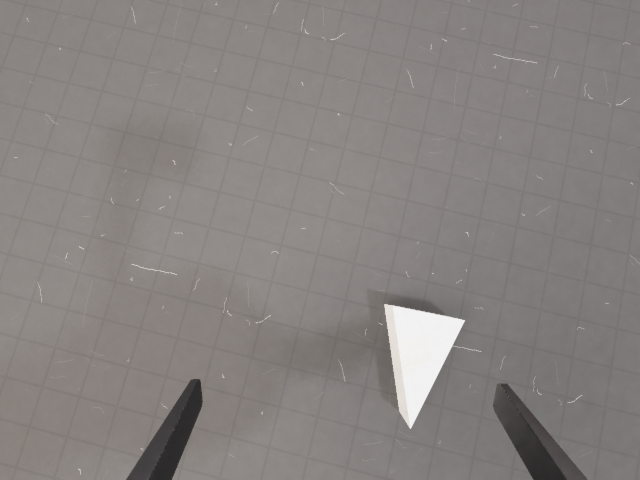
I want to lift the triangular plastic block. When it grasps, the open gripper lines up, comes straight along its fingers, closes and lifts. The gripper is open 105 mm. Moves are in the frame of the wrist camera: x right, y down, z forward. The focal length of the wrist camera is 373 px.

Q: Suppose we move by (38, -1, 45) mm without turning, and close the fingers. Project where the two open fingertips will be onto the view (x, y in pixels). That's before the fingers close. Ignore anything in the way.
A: (310, 351) and (530, 354)

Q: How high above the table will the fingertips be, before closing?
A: 16 mm

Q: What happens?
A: It's held firmly, and lifts cleanly.

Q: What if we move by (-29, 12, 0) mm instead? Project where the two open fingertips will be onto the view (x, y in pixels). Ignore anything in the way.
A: (120, 425) and (413, 429)

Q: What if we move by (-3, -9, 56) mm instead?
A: (230, 328) and (437, 331)

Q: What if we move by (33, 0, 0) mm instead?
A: (294, 390) and (587, 394)

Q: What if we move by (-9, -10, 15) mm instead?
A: (191, 351) and (454, 354)

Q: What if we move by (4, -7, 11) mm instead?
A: (220, 361) and (490, 364)

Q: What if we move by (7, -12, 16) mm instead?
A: (232, 344) and (495, 347)

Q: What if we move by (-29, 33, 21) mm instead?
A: (148, 448) and (402, 452)
